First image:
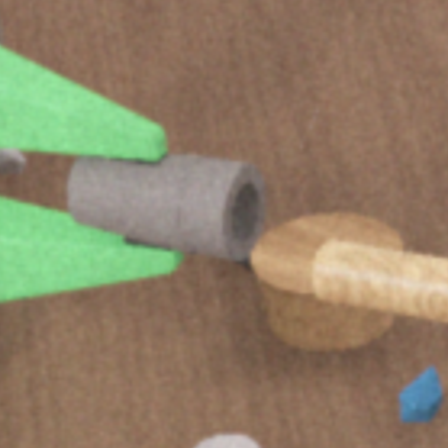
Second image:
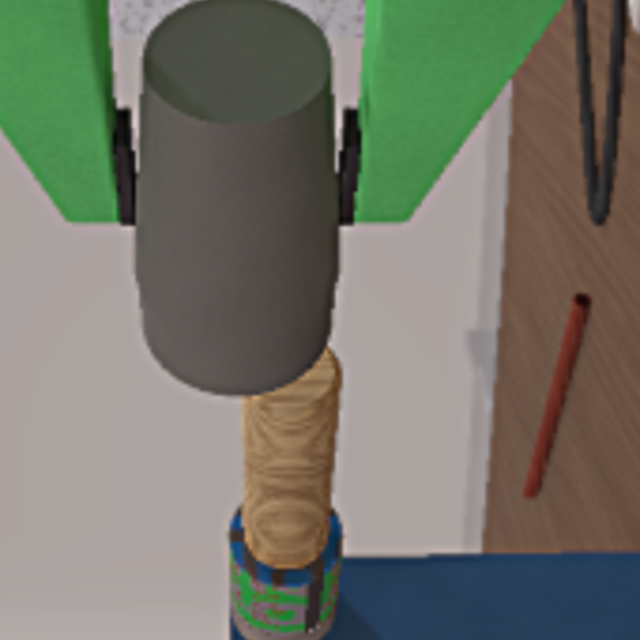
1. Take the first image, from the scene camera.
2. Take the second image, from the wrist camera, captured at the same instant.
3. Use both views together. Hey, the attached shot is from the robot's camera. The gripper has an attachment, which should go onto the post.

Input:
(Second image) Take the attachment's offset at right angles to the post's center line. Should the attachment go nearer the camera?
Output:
No
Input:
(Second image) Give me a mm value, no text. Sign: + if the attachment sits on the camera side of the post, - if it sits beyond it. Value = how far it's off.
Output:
8.4
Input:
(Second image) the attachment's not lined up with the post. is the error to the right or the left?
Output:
to the left
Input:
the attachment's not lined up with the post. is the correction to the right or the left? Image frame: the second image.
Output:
to the right
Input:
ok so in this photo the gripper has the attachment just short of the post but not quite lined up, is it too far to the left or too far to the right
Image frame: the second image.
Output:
too far to the left
